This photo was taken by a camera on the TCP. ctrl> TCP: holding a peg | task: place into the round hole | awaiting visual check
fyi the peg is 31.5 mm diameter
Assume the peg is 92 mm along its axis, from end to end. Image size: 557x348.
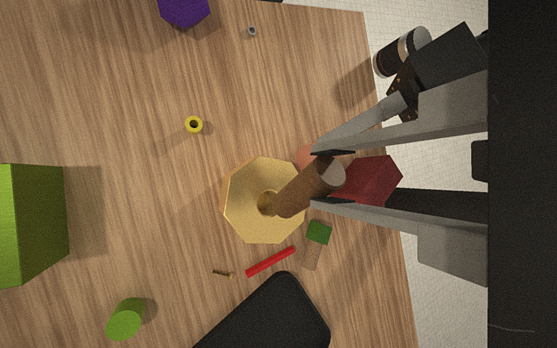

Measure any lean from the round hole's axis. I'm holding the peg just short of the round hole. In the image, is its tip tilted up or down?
Down

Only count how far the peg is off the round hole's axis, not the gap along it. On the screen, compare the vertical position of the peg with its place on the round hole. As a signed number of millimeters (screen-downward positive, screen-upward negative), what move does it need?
+3 mm

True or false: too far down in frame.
False

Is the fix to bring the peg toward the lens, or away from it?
Toward the lens, 6 mm.

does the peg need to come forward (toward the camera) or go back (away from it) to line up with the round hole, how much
forward, 6 mm

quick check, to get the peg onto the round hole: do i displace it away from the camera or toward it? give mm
toward the camera, 6 mm
